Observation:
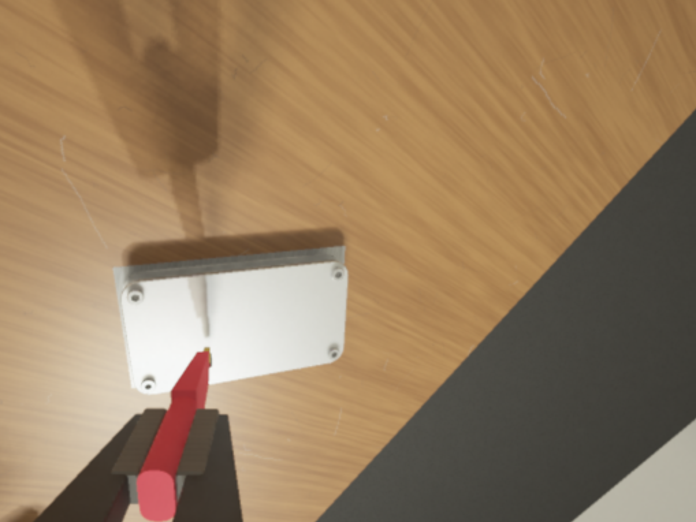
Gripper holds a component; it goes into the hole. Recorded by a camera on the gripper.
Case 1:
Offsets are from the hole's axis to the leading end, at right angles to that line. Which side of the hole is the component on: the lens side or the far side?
the lens side
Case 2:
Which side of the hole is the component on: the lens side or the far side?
the lens side
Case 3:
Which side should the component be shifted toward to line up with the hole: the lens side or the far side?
the far side
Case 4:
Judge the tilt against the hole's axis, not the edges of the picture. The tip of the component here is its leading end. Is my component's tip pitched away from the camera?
Yes.
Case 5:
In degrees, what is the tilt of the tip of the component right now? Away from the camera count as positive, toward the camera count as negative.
+6°
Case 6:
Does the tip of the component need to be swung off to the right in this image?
No.
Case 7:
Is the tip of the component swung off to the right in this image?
Yes.
